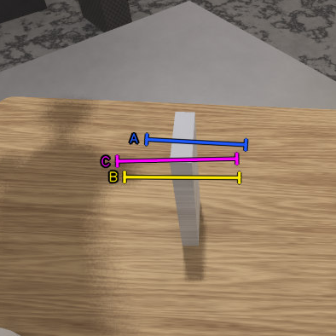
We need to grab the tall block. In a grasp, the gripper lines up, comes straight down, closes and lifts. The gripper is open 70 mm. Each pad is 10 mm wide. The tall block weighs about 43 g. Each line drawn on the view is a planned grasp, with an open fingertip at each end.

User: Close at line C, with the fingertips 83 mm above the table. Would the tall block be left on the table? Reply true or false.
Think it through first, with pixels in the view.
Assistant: Open fingertips: (117, 161) and (236, 158)
Way in: clear.
The fingers overlap it by 9 mm from their tips.
Width at the pads: 12 mm
Once gripped, the pads press on it head-on.
Weight: about 43 g
Center of mass: (187, 185), 11 mm horizontally from the middle of where it's gripped
The pads can hold that.
Answer: false
